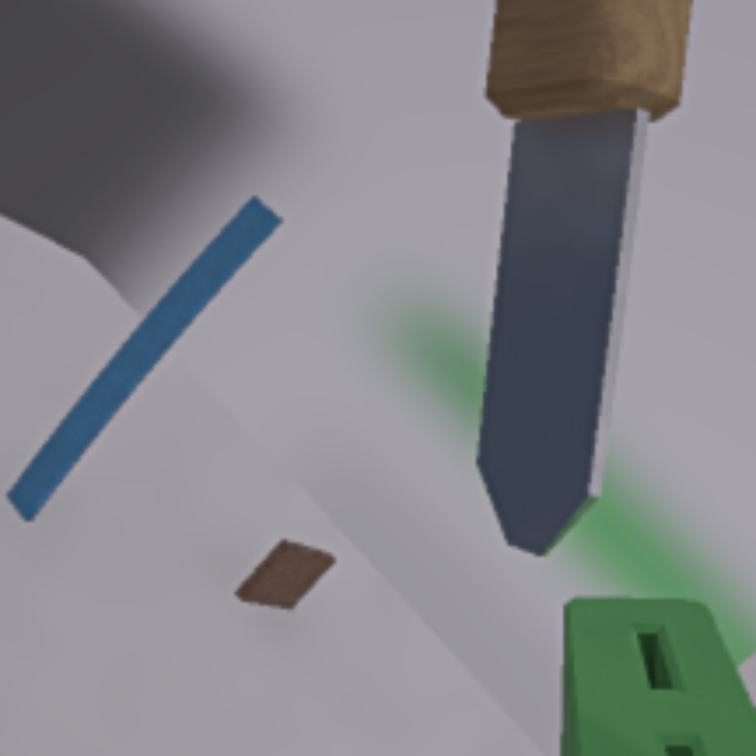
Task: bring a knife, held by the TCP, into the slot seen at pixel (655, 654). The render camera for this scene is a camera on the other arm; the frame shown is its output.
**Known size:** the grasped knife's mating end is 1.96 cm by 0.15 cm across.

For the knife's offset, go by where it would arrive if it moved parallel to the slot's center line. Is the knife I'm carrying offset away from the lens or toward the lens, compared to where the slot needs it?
It's offset toward the lens.
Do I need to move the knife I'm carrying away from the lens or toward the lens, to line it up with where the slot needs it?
I need to move it away from the lens.
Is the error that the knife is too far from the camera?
No
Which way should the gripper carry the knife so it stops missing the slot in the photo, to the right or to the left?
It should carry it to the right.
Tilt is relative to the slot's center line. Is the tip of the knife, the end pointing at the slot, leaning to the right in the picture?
No
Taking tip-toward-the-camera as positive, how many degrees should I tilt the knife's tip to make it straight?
-3 degrees
